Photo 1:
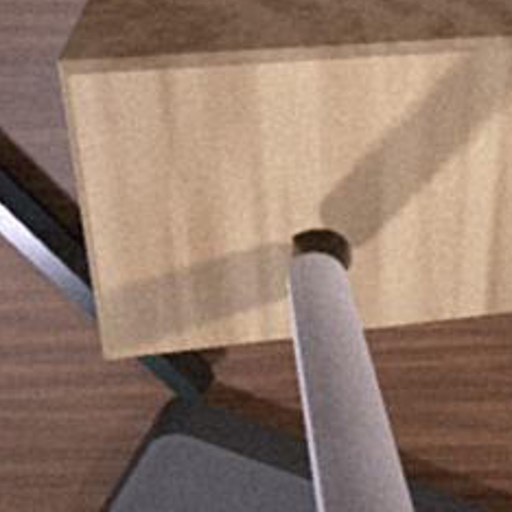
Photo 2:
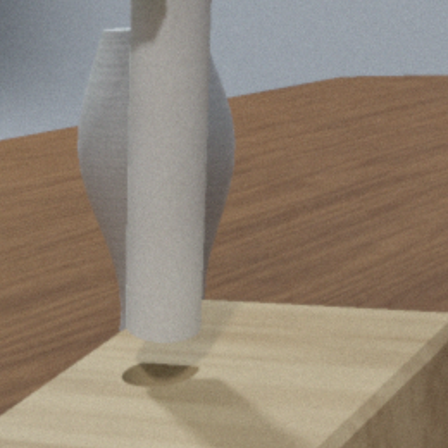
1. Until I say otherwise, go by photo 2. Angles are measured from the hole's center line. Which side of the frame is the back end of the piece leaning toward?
Right

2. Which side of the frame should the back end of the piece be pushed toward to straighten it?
Left

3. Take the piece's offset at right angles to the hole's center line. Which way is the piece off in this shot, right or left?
It's off to the right.

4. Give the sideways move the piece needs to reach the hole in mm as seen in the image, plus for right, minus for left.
-1.3 mm

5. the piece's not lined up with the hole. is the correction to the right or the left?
to the left

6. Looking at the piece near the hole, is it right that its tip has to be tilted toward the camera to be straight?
Yes

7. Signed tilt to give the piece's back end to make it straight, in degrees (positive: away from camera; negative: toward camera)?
+8°

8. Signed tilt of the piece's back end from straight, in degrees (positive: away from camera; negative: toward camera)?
-8°
